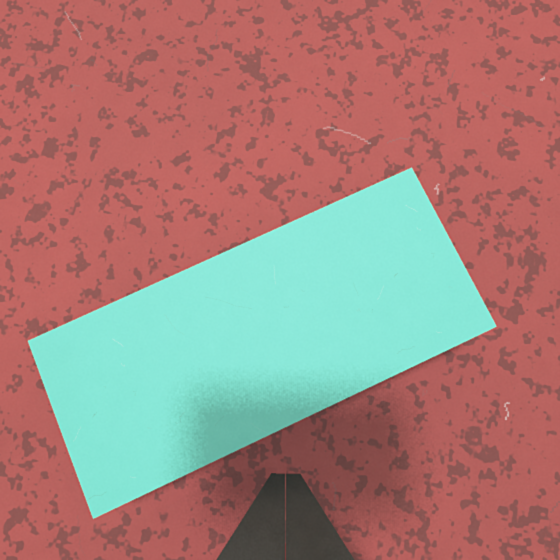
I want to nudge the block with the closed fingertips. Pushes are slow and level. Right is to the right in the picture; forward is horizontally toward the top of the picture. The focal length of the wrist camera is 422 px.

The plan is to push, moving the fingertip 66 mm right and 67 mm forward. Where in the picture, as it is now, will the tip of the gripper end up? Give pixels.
[495, 256]

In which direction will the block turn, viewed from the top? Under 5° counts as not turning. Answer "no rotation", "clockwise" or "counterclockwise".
counterclockwise

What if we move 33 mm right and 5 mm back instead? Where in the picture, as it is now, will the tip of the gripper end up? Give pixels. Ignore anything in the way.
[398, 500]
